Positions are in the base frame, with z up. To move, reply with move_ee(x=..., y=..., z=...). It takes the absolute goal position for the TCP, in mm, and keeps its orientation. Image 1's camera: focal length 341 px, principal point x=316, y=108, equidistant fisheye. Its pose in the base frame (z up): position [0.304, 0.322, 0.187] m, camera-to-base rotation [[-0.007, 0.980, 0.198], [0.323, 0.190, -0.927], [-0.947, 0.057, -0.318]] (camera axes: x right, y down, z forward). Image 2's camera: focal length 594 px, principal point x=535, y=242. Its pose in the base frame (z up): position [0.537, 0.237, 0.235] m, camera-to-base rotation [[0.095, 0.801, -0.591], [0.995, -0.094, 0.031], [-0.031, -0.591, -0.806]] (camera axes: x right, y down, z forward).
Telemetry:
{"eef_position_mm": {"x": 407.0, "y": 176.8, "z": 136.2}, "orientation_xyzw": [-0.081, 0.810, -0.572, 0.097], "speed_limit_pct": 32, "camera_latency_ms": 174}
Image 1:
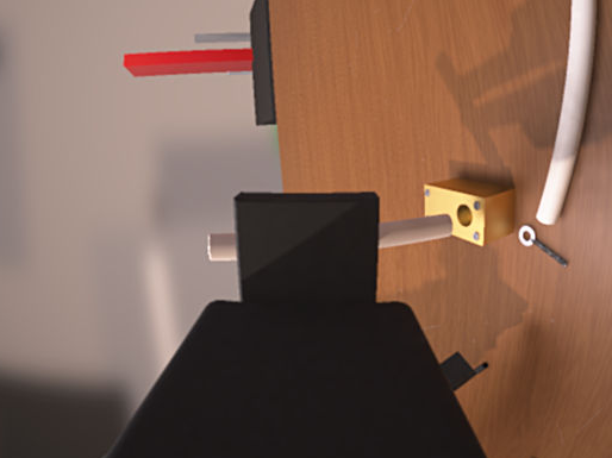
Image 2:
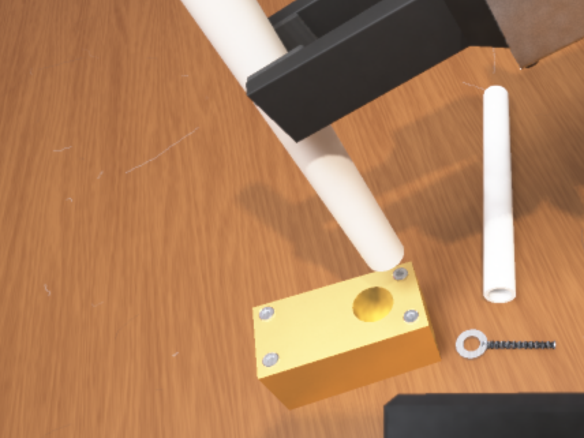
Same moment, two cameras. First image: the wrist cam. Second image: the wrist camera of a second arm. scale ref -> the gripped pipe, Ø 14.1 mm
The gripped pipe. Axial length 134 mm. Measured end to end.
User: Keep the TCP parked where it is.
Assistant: move_ee(x=407.0, y=176.8, z=136.2)
